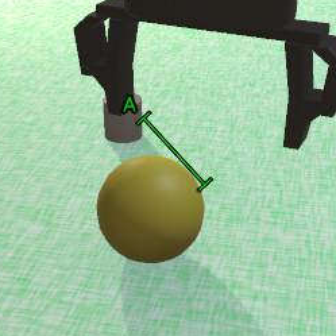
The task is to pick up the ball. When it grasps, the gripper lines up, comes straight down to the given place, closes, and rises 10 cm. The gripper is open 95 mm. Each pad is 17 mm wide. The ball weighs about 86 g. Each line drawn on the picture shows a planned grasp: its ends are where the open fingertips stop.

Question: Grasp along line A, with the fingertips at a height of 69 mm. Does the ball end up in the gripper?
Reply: No
